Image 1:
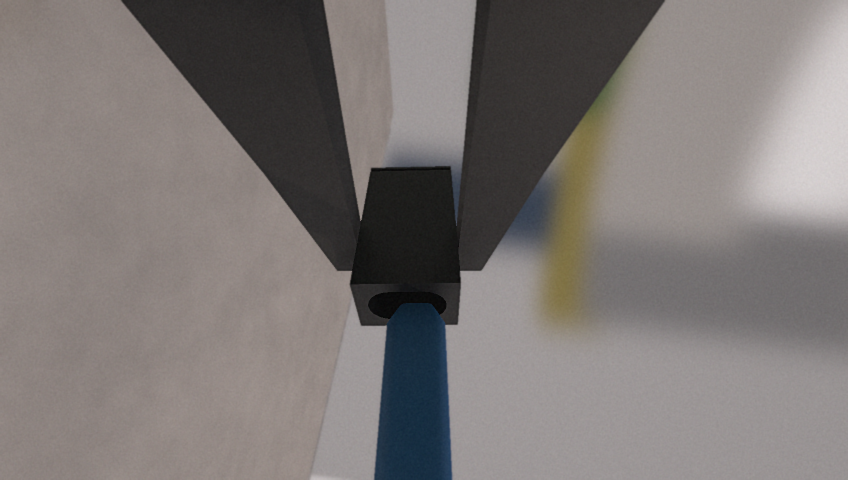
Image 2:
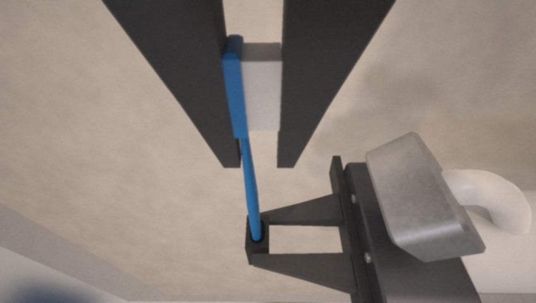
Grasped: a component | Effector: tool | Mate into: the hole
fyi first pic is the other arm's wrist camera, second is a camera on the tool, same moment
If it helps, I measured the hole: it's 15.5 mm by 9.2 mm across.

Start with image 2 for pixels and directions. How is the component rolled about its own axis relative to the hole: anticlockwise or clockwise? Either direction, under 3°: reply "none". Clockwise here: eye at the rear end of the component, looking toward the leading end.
none
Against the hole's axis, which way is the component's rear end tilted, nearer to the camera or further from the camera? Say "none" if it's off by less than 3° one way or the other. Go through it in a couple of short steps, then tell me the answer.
Leading end at (256, 233)
50 mm back along its center line: (251, 191)
If it were straight, that would be at (252, 191)
The difference has a component of 0.1 px further from the camera
At about 1.99 px/mm, that's 0.1 / 1.99 = 0.1 mm
Its rear end leans asin(0.1 / 50) = 0° that way
Answer: none
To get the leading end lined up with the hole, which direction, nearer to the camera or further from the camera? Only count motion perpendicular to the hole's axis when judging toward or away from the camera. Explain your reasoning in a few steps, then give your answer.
Image 2: leading end at (256, 233), hole at (257, 230)
Image 1: leading end at (416, 307), hole at (407, 306)
Let g be the gap along the axis, d the offset away from image 2's camera, and s the offset to the right in image 2
s ≈ -0.5 mm
In image 2 it looks -1.5 mm out along the axis: 0.36 g + 0.93 d = -1.5
In image 1 it looks 0.2 mm out along the axis: 0.82 g + 0.12 d - 0.55 s = 0.2
Solving: g = 0.2 mm, d = -1.7 mm
Answer: Further
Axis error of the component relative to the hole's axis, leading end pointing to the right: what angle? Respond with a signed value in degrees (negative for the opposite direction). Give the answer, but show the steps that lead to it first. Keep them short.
Leading end at (256, 233)
50 mm back along its center line: (251, 191)
If it were straight, that would be at (252, 191)
The difference has a component of 0.8 px to the left
At about 2.29 px/mm, that's 0.8 / 2.29 = 0.3 mm
Its rear end leans asin(0.3 / 50) = 0° that way
Answer: 0
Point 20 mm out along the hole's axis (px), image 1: (403, 411)
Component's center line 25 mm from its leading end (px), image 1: (413, 448)
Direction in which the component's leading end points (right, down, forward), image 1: [0.00, -0.71, 0.70]
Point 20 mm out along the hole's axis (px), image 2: (256, 216)
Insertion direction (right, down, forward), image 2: [0.00, 0.64, 0.77]
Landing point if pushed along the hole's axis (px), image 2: (256, 233)
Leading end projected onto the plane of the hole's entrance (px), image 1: (416, 306)
